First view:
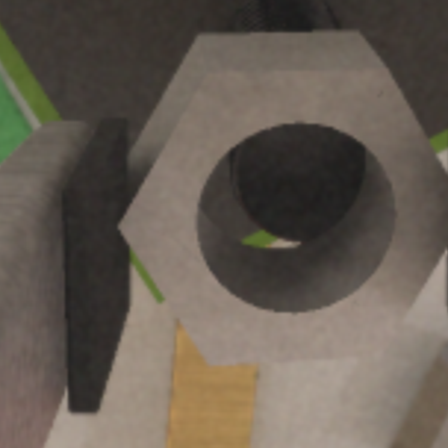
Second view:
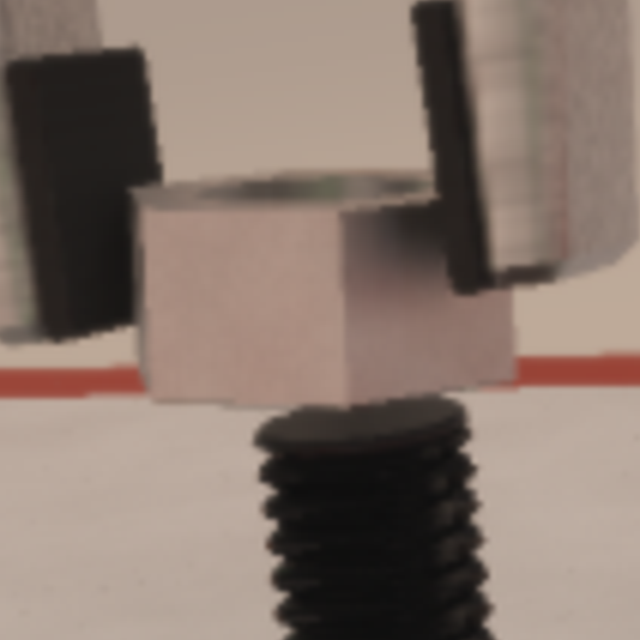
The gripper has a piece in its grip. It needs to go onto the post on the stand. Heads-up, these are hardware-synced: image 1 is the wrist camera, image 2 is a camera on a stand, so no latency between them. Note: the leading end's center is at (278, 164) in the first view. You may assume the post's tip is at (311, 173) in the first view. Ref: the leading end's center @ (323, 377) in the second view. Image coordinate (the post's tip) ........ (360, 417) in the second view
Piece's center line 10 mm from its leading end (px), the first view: (291, 203)
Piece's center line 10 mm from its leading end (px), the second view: (318, 239)
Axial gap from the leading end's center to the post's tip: 2.5 mm
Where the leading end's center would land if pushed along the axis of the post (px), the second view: (328, 412)
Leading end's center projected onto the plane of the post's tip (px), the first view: (276, 153)
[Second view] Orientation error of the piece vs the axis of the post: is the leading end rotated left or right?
Left
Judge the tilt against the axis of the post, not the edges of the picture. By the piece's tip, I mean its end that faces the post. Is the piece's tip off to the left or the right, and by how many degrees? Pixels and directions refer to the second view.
The left, 4°
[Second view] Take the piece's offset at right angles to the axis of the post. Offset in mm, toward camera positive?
-3.4 mm
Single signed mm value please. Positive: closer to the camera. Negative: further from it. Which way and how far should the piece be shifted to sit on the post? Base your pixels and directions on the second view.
3.4
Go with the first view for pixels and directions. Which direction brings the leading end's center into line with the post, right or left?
Right
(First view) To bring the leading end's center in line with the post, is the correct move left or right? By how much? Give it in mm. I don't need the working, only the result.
Right, 3.0 mm
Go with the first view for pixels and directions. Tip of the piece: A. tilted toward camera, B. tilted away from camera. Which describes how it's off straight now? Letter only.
B
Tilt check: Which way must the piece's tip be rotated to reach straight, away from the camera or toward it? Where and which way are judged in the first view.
The tip must be rotated 3° toward the camera.
